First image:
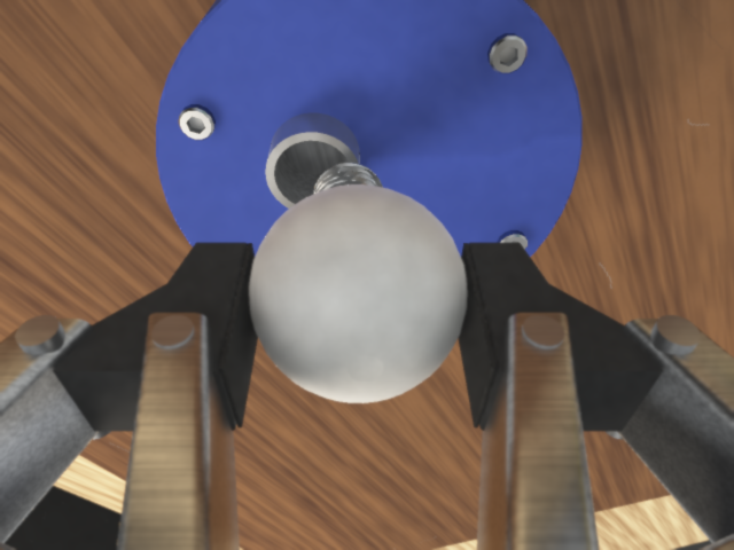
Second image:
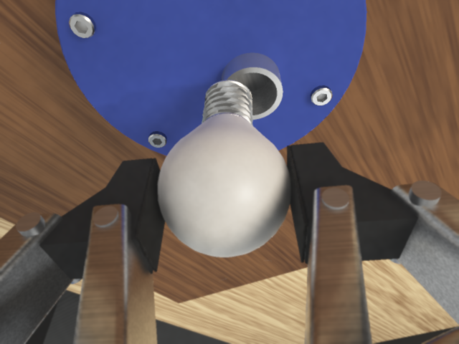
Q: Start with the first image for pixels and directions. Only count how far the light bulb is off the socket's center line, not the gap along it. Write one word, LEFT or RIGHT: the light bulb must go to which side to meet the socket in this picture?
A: LEFT
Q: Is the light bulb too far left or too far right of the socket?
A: right
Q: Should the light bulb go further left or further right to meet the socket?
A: left
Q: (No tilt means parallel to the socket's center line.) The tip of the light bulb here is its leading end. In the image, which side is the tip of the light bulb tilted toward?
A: Left
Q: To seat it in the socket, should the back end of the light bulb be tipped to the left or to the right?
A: left
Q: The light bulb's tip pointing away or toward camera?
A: away
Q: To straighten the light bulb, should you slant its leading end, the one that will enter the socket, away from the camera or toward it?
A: toward
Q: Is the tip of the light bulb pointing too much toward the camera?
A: No
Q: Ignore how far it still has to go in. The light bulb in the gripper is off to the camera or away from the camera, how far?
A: Away from the camera, 1.7 mm.
